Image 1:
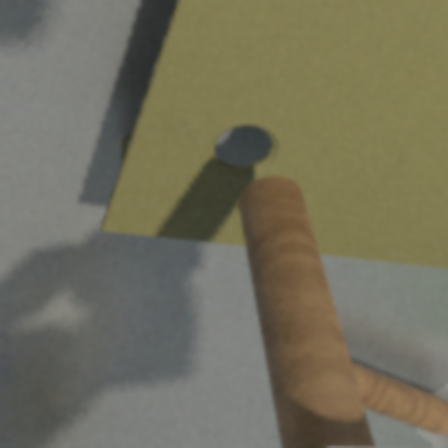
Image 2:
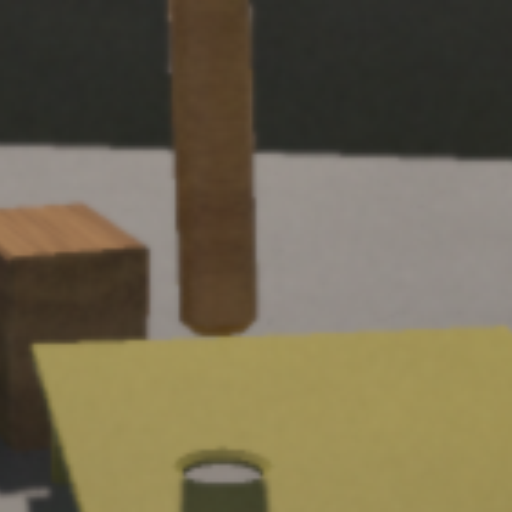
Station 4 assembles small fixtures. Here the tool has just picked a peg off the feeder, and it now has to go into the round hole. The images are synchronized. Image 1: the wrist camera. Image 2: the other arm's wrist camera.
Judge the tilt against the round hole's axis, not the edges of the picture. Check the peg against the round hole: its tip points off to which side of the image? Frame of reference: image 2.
Right
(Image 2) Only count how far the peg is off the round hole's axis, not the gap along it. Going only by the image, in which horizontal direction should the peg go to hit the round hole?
Rightward
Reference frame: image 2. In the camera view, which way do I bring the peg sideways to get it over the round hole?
To the right
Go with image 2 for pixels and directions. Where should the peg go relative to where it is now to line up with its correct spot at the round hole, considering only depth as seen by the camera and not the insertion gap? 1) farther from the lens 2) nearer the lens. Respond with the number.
2
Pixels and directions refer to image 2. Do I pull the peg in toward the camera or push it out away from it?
Pull it in toward the camera, 6.6 mm.
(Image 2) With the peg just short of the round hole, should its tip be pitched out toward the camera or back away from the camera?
Back away from the camera
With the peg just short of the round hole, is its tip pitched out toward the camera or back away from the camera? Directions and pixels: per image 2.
Out toward the camera
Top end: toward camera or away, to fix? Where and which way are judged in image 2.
toward
